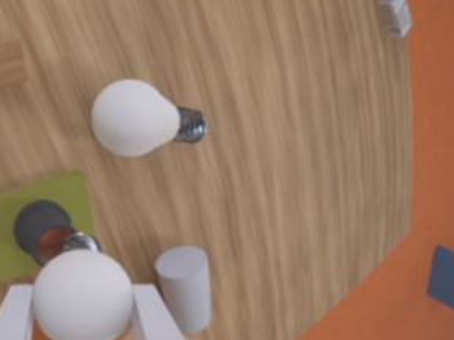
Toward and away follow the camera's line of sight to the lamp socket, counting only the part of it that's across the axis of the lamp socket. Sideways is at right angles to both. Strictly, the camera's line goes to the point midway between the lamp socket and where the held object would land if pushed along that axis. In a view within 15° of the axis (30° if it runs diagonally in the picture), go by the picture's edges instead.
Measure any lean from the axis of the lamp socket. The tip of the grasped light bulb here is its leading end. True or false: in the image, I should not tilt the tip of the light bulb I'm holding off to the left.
False
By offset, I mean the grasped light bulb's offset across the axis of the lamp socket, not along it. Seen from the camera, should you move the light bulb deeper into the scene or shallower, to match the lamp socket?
Shallower
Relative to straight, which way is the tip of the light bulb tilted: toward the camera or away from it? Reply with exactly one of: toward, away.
away
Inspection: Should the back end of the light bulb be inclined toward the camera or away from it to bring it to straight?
The back end should be inclined 12° away from the camera.
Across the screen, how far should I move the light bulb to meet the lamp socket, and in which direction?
5.8 mm to the left
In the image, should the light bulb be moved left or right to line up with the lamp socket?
Left
